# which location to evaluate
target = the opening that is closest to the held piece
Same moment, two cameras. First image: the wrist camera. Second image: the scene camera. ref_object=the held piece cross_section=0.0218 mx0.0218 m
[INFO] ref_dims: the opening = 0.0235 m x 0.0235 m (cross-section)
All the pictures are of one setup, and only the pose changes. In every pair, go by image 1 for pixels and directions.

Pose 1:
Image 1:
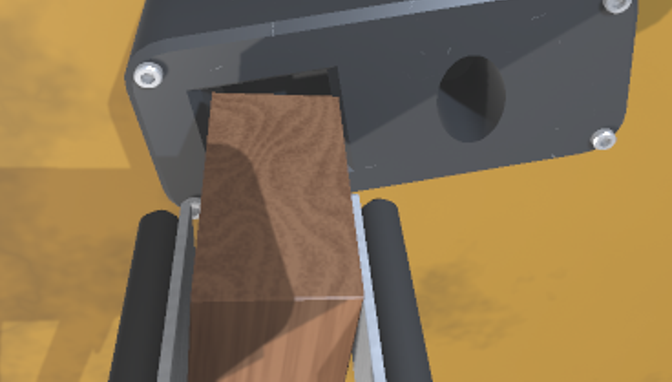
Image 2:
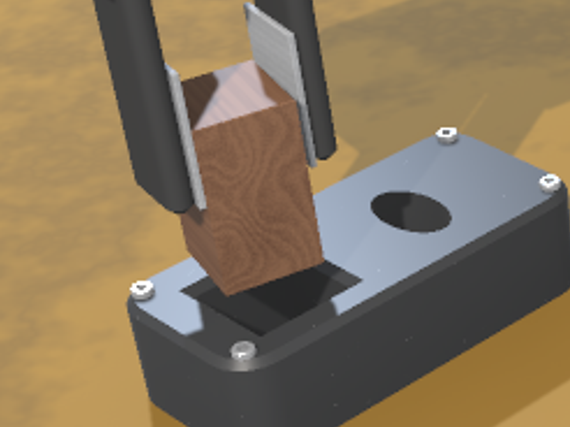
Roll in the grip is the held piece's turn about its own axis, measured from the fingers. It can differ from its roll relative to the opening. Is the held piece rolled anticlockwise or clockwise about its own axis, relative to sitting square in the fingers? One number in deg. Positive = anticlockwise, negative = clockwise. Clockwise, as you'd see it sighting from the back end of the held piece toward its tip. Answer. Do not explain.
-4.8
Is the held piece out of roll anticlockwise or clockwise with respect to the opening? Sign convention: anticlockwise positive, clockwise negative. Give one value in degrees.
-14.4
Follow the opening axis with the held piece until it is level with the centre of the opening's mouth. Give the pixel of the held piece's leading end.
(271, 118)
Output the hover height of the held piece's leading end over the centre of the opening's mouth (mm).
6 mm

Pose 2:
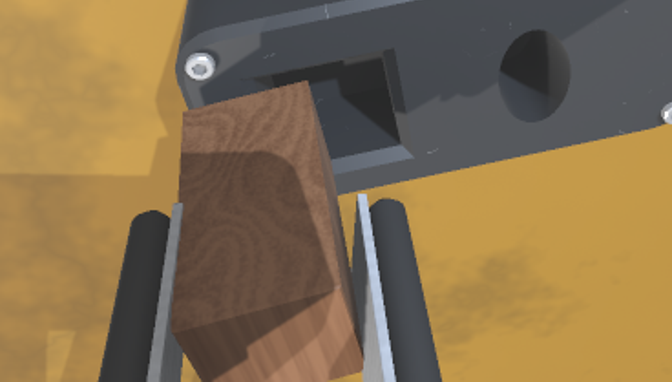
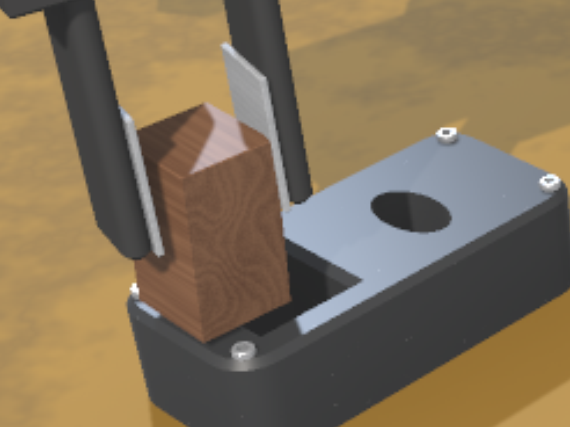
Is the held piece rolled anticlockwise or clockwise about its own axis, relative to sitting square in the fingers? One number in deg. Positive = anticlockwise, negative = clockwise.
13.4
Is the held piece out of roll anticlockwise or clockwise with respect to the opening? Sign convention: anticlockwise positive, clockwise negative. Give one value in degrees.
0.3
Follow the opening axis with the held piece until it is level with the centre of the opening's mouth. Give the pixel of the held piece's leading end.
(261, 129)
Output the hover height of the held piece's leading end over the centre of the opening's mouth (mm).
2 mm

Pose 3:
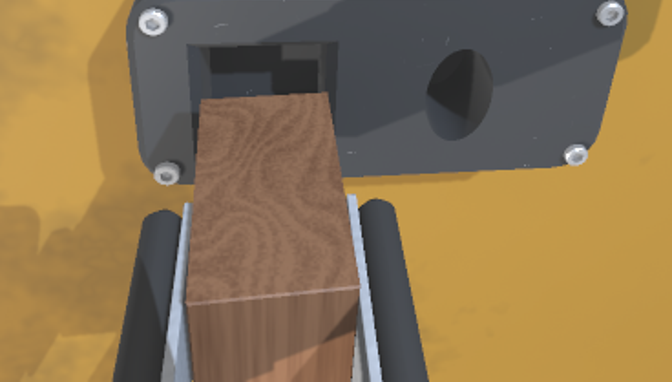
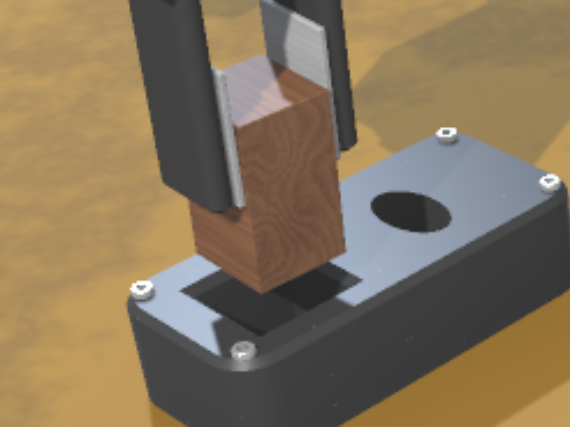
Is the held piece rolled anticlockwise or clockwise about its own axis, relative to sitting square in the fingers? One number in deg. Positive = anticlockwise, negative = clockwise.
0.0
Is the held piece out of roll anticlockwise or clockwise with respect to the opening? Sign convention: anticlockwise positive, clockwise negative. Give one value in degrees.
0.0
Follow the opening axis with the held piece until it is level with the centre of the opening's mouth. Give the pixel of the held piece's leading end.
(265, 111)
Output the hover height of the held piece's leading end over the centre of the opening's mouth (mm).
8 mm

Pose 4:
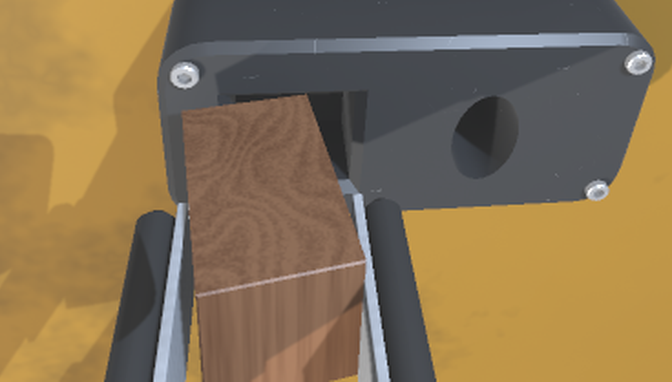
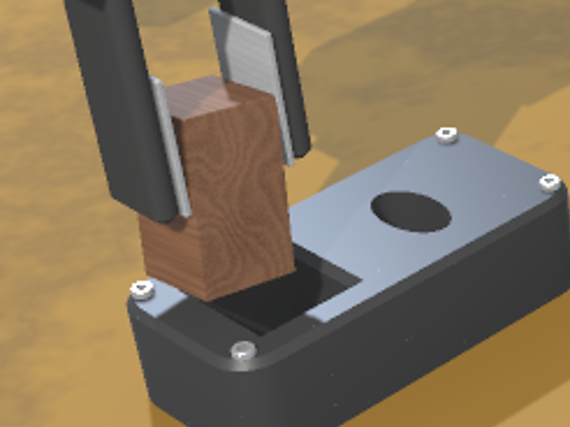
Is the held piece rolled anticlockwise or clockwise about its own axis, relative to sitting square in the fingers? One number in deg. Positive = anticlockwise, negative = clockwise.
0.5
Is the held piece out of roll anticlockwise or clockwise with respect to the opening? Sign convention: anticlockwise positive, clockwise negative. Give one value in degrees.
0.0
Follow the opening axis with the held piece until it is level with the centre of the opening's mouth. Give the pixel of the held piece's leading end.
(247, 131)
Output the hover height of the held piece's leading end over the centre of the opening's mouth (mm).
5 mm

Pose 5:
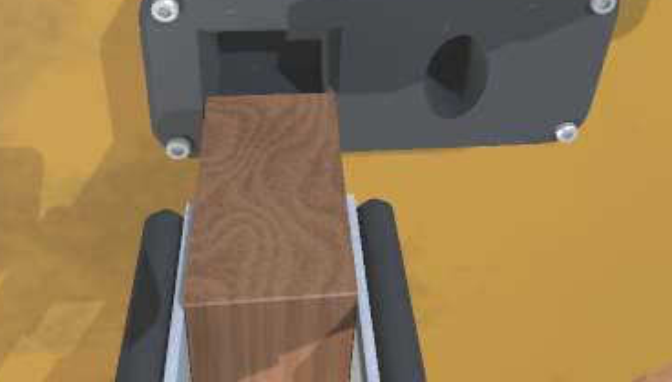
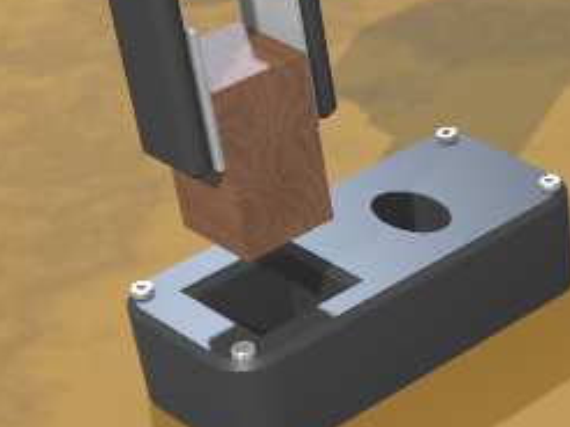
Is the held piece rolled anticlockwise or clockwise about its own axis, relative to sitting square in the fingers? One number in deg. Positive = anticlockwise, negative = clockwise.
0.0
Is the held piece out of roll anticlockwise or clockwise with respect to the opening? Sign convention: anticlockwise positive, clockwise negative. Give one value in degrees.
0.0
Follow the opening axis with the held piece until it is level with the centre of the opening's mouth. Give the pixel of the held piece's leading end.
(270, 84)
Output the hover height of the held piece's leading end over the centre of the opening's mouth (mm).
15 mm
